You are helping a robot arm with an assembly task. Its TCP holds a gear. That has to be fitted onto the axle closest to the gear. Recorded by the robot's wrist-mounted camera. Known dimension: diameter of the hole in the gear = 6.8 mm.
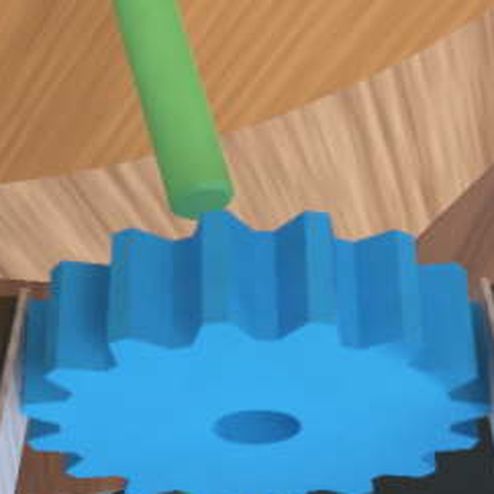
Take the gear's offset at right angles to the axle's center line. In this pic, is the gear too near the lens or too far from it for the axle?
Too far

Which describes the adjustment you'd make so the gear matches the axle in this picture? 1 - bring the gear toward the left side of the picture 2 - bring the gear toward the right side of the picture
1

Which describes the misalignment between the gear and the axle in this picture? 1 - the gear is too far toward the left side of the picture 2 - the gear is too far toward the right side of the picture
2

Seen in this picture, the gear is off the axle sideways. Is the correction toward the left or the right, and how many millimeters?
Toward the left, 1.1 mm

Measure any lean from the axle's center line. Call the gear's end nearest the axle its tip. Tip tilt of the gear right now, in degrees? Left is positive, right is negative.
-14°

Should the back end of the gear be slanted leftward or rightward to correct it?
It should be slanted rightward.
